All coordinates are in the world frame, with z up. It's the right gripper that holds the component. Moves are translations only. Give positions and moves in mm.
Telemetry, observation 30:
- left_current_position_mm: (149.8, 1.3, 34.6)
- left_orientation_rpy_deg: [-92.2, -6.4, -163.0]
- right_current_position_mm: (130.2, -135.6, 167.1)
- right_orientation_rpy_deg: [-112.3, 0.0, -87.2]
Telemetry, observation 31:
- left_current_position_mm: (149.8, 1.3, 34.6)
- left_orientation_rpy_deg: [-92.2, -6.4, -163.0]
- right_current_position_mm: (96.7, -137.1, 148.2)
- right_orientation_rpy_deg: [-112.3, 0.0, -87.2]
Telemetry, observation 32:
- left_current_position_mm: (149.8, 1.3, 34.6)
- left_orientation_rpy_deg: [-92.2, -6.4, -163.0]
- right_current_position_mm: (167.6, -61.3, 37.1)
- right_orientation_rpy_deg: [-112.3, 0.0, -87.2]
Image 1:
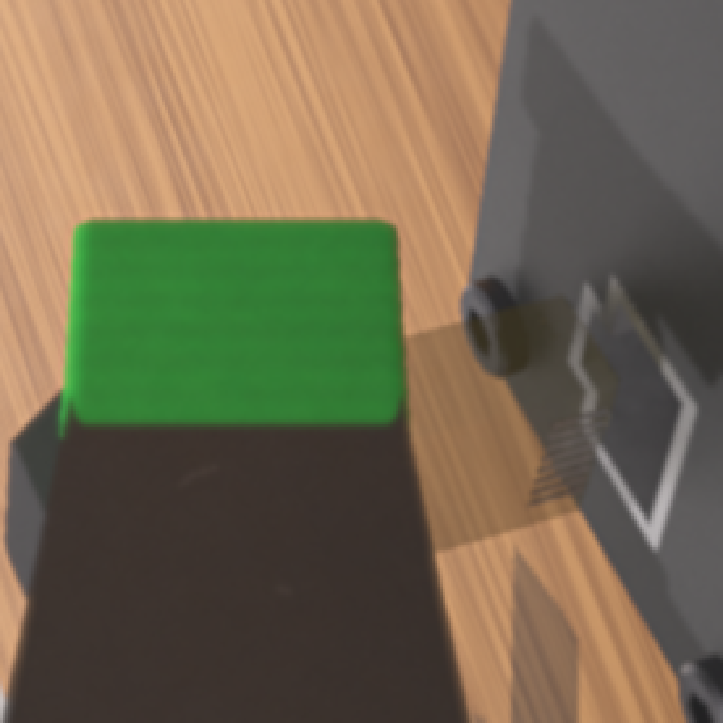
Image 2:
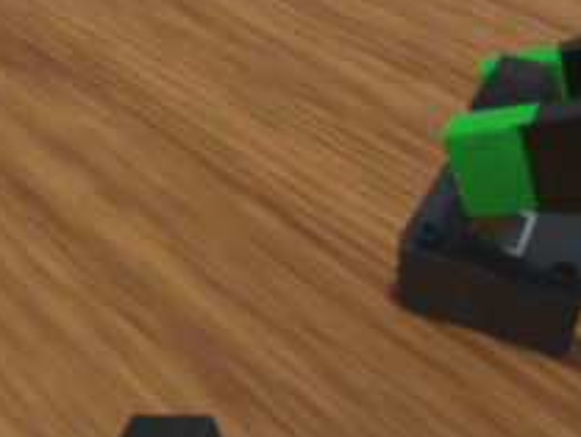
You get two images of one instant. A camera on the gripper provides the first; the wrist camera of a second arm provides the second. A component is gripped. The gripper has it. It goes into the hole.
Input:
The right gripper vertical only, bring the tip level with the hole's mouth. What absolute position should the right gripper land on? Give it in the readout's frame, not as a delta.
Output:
(167.6, -61.3, 35.4)
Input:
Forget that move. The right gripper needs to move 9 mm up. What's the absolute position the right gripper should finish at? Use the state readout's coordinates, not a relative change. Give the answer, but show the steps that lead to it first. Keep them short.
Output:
Now at (167.6, -61.3, 37.1)
Move by (0.0, 0.0, 9.0)
x: 167.6 + 0.0 = 167.6
y: -61.3 + 0.0 = -61.3
z: 37.1 + 9.0 = 46.1
Answer: (167.6, -61.3, 46.1)
